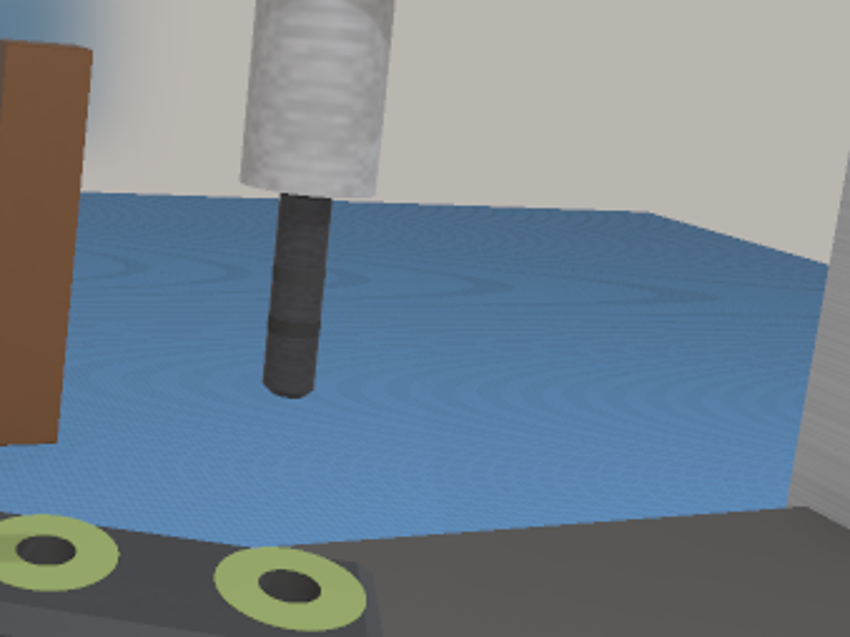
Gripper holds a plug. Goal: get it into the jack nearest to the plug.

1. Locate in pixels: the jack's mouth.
(289, 586)
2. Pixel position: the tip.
(287, 392)
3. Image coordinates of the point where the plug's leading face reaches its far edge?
(288, 387)
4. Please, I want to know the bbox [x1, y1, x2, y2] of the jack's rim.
[258, 569, 321, 604]
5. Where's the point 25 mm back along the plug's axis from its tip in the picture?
(322, 22)
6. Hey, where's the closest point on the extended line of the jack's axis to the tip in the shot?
(305, 424)
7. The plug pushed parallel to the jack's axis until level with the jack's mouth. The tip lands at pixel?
(273, 543)
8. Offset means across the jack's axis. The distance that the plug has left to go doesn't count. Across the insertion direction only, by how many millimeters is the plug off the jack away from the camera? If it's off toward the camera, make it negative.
+5.2 mm
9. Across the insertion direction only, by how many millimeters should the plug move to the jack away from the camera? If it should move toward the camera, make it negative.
-5.2 mm
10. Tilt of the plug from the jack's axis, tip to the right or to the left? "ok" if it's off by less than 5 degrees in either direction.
ok
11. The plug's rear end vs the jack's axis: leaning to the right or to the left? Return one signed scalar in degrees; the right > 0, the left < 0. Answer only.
0
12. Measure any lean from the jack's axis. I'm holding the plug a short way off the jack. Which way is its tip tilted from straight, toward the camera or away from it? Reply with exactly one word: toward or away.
toward
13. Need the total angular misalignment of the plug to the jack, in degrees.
2 degrees
